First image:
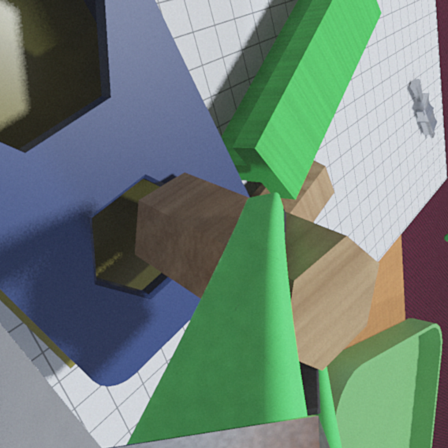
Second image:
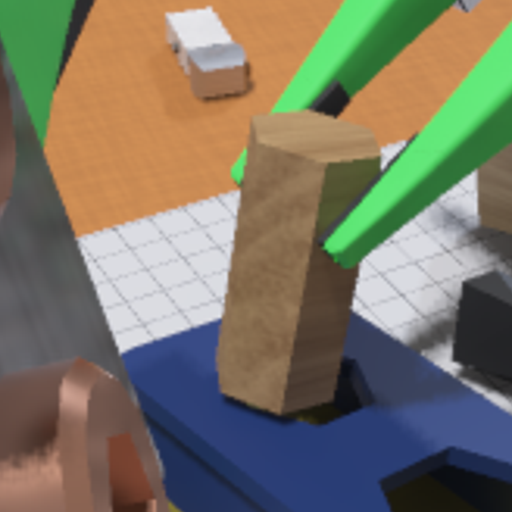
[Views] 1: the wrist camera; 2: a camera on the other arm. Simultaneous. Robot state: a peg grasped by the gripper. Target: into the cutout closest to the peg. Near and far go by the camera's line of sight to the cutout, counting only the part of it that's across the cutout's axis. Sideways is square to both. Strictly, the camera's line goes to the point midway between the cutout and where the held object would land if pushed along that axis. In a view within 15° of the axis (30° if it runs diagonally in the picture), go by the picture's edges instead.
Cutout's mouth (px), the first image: (148, 239)
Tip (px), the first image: (179, 224)
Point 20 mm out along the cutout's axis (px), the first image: (192, 260)
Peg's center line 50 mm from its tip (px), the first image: (312, 294)
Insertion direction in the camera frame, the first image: [-0.71, -0.24, 0.66]
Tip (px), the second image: (273, 379)
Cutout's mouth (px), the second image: (302, 381)
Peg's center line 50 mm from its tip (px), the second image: (311, 163)
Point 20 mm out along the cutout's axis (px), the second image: (315, 303)
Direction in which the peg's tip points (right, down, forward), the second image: [-0.16, 0.82, 0.55]
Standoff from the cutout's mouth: 2.9 mm
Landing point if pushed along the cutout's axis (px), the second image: (271, 390)
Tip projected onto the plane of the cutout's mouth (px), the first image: (173, 221)

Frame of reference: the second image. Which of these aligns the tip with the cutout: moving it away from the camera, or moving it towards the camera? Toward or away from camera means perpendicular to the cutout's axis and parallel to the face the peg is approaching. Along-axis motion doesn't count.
Away

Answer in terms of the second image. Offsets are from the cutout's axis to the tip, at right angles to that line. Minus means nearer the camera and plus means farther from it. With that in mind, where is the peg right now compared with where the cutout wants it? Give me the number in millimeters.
-5.5 mm

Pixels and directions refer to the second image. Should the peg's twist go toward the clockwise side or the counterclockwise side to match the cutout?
counterclockwise

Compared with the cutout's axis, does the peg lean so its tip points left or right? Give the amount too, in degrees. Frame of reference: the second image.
Left, 1°

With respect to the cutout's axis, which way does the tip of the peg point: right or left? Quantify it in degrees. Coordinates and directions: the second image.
Left, 1°

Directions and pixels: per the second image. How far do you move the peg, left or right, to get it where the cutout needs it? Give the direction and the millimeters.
6.3 mm right

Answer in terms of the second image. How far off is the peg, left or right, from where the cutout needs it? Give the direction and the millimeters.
6.3 mm left

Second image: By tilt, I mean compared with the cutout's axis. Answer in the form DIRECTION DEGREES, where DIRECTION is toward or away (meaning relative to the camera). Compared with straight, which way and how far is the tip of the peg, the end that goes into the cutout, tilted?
toward 3

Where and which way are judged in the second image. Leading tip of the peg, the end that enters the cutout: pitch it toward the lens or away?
Away
